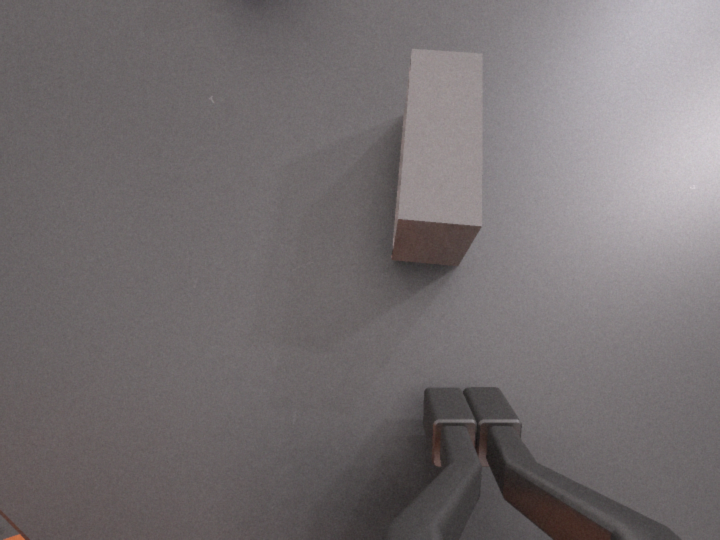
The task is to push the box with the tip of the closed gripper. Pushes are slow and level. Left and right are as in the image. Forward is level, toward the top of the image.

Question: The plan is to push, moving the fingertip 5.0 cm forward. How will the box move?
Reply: It slides along with almost no turn.
